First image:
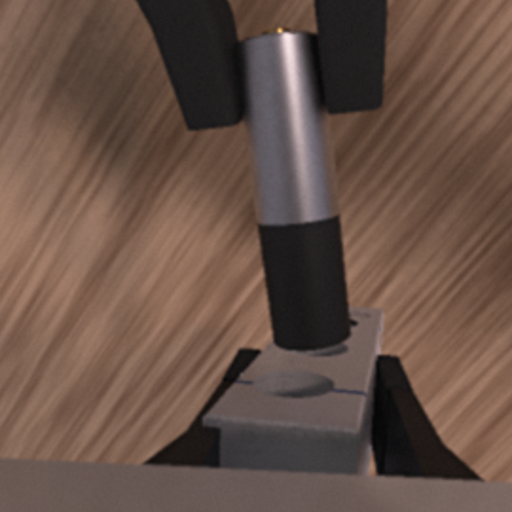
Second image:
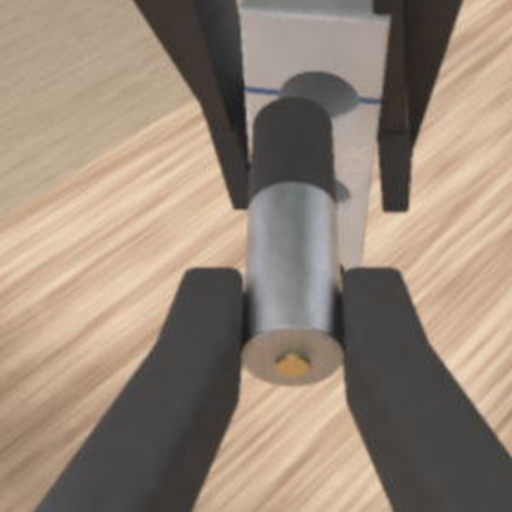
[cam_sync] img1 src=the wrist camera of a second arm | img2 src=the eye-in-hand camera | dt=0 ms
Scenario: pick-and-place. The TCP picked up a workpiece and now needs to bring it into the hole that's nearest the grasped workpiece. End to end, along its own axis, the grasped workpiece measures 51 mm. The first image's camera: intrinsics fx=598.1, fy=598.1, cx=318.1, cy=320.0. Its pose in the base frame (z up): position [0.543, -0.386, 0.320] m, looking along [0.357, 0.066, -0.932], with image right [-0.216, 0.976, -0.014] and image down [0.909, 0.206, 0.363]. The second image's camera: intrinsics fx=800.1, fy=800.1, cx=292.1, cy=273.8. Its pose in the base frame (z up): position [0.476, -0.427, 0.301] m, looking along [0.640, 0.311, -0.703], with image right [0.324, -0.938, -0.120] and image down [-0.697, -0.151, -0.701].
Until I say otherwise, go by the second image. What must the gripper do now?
Tilt the workpiece's back end 7° left and 7° away from the camera, pivoting on its tip. Move the workpiece 3.9 mm right and 2.3 mm away from the camera. Then slide it straight in.
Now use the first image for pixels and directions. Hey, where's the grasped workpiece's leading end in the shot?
x=312, y=338
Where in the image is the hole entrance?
x=294, y=383
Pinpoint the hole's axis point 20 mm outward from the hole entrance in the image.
x=297, y=279
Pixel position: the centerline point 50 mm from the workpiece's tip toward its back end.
x=277, y=39
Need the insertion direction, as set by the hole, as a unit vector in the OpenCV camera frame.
[-0.04, 0.97, 0.23]
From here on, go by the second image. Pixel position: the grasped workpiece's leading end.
x=292, y=128
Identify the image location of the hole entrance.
x=318, y=104
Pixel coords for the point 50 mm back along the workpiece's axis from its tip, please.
x=292, y=359
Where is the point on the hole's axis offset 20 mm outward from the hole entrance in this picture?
x=305, y=183
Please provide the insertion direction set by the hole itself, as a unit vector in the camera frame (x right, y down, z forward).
[0.14, -0.81, 0.58]
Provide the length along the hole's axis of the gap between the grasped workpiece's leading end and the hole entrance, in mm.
9.9 mm
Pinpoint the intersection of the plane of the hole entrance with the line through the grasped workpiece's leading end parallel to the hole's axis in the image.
x=299, y=90
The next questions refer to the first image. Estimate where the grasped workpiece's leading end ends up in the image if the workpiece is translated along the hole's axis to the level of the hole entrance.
x=310, y=389
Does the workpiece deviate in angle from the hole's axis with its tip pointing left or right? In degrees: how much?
Right, 9°
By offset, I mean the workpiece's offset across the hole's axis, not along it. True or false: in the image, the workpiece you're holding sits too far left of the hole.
False
